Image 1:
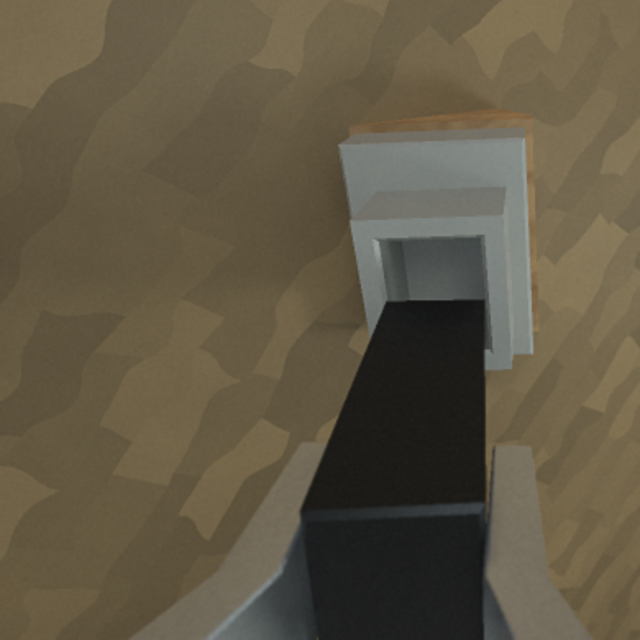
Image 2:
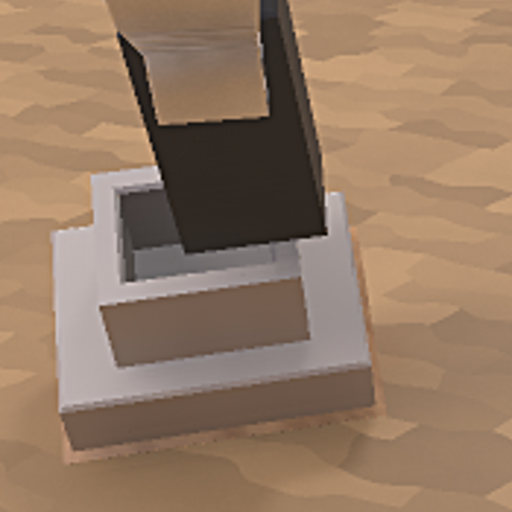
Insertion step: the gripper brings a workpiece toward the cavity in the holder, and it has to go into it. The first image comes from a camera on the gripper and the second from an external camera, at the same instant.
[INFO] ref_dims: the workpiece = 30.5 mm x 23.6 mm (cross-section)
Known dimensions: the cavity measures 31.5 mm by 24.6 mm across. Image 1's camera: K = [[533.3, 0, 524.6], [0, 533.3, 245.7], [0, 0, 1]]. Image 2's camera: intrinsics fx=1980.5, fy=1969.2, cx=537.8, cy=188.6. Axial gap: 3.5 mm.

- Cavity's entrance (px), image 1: (435, 299)
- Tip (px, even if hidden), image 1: (438, 354)
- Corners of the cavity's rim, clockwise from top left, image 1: (377, 242), (480, 238), (488, 351), (394, 354)
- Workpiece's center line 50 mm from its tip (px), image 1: (414, 508)
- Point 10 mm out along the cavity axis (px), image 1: (428, 319)
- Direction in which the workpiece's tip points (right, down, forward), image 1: [-0.08, -0.32, 0.95]
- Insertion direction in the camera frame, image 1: [0.00, -0.38, 0.93]
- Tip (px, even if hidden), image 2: (255, 207)
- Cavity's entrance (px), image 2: (194, 224)
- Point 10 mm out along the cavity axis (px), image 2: (188, 196)
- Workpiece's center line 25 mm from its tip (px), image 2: (234, 128)
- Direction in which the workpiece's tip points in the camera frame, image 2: [0.07, 0.66, 0.74]
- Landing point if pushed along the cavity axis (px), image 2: (257, 216)
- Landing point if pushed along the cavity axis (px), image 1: (440, 346)
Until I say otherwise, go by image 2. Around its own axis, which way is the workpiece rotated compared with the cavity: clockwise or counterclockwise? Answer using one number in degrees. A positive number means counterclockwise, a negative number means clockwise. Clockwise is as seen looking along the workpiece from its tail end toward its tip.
-3.2
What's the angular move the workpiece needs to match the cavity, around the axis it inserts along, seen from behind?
3.2 degrees counterclockwise
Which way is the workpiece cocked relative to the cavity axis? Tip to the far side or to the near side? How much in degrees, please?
Near side, 4.7 deg
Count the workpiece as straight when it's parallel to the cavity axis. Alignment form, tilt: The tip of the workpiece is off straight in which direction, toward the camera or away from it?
The tip is off straight by 4.7° toward the camera.
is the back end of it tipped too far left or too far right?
left
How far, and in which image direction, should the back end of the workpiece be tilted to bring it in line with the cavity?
3.2° to the right
